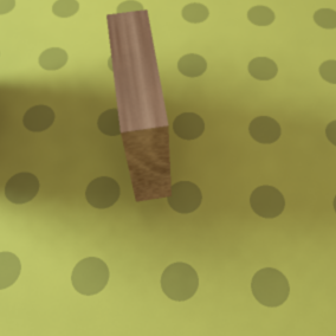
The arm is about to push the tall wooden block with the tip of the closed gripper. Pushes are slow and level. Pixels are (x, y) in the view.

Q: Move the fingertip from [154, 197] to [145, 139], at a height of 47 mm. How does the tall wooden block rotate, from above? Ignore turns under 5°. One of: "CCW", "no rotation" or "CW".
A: no rotation
